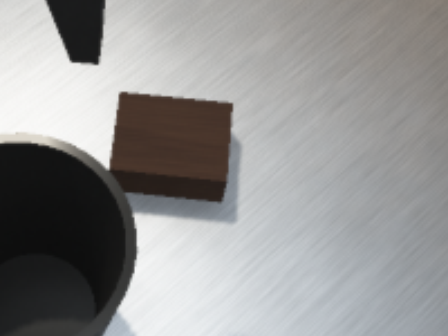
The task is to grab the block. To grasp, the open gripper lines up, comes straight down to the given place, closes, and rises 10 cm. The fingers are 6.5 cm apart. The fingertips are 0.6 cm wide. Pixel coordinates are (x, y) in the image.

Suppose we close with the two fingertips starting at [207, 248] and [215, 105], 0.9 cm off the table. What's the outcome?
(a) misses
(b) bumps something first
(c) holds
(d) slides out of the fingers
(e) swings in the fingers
c
